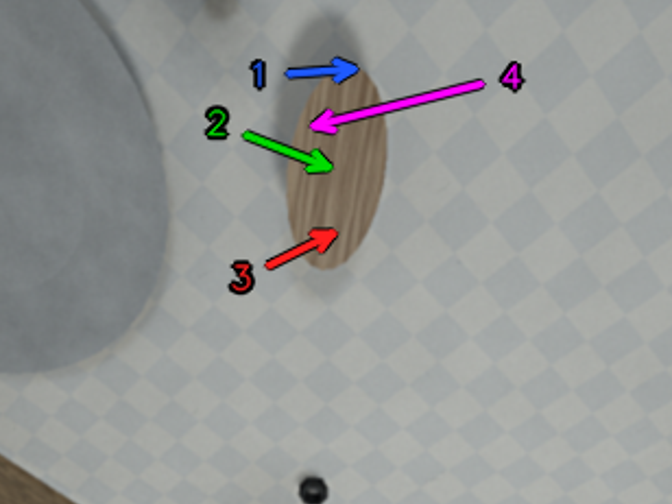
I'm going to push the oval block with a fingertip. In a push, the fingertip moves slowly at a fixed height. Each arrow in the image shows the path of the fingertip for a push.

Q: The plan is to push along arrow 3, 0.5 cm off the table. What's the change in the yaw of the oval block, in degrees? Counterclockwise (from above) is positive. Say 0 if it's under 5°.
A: 23
